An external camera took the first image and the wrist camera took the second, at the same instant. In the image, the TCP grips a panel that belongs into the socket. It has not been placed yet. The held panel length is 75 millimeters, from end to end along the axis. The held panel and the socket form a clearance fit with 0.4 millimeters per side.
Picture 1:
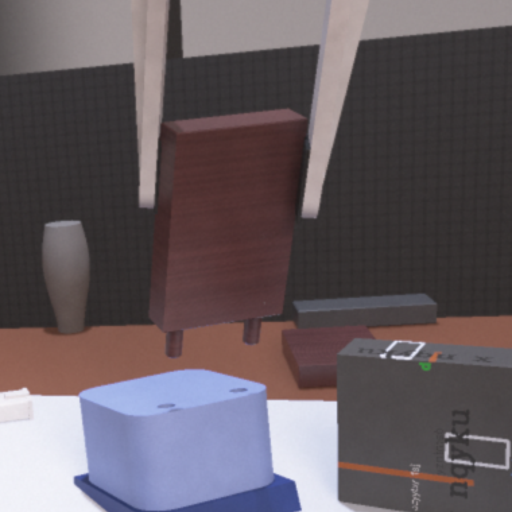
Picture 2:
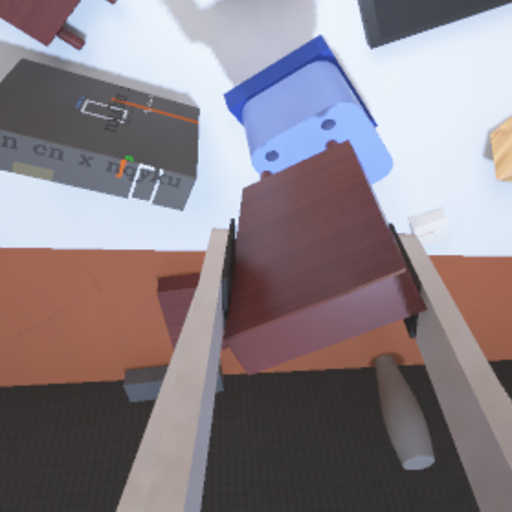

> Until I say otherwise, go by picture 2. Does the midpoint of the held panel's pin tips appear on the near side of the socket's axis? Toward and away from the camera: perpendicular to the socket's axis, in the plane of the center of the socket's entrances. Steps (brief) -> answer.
Picture 2: tip at (299, 161), socket at (299, 140)
Picture 1: tip at (212, 348), socket at (202, 398)
Let g be the gap along the axis, d the offset away from picture 2's camera, and s the offset to the right in picture 2
s ≈ -2.9 mm
In picture 2 it looks 7.1 mm out along the axis: 0.7 g + 0.71 d + 0.01 s = 7.1
In picture 1 it looks 15.6 mm out along the axis: 0.97 g + 0.22 d - 0.06 s = 15.6
Solving: g = 17.6 mm, d = -7.3 mm
Answer: Yes
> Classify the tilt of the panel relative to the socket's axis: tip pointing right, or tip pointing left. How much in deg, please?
4 deg right
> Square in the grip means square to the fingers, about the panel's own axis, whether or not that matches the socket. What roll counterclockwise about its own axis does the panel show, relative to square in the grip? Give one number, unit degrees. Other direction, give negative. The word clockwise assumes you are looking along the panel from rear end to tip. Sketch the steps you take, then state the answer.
Across its tip, its midline runs from (260, 178) to (338, 142)
Square in the fingers, that would run from (255, 160) to (343, 161)
So it's rolled about 28° counterclockwise
Answer: 28
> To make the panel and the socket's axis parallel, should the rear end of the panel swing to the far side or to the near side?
Far side
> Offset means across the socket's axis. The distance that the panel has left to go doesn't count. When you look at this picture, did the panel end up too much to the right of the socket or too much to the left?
left
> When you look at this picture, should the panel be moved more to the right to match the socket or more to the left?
right
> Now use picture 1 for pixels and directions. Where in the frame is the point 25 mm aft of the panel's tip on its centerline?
(219, 278)
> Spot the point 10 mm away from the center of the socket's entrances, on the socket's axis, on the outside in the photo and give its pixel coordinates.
(199, 368)
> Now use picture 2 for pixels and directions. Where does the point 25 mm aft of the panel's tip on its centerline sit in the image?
(304, 196)
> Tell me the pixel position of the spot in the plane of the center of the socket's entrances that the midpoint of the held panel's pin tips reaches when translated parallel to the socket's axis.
(288, 130)
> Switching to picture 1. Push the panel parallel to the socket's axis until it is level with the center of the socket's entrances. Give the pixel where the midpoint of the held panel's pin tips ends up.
(217, 401)
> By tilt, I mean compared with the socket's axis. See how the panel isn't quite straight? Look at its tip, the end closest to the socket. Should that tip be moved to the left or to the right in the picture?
Right
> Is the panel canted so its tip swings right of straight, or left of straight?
Left
